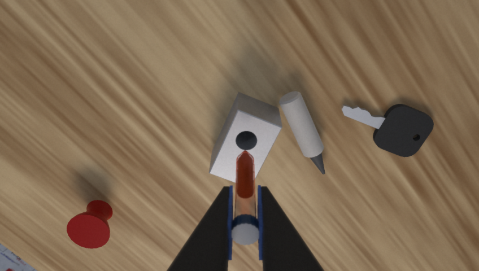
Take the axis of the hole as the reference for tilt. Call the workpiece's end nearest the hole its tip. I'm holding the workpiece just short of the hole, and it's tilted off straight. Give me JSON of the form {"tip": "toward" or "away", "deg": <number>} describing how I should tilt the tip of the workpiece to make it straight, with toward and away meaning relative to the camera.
{"tip": "away", "deg": 3}
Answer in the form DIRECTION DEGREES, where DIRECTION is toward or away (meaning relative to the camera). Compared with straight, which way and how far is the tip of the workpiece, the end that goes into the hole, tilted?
toward 3
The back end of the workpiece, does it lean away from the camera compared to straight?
Yes
